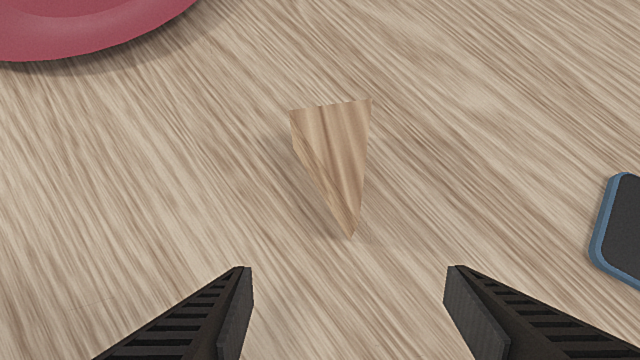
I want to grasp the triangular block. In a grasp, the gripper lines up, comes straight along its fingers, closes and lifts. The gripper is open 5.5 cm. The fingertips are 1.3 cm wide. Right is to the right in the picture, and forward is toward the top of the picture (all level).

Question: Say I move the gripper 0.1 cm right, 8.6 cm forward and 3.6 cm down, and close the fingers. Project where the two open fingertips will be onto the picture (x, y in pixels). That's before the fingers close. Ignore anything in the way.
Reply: (281, 108) and (391, 108)

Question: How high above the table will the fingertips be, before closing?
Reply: 5.5 cm

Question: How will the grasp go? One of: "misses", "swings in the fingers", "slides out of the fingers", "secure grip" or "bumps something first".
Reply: misses

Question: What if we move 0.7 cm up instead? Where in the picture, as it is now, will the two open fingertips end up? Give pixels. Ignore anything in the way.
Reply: (248, 283) and (454, 282)

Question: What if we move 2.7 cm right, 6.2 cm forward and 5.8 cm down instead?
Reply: (332, 171) and (435, 171)

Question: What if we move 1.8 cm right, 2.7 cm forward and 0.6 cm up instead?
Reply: (318, 190) and (499, 189)

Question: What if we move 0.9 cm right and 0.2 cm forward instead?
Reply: (285, 278) and (474, 277)

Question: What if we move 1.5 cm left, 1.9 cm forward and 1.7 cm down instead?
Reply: (225, 234) and (378, 233)

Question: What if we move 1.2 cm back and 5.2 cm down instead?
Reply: (273, 324) and (402, 322)

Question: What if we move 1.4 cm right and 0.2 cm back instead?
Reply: (302, 292) and (494, 291)
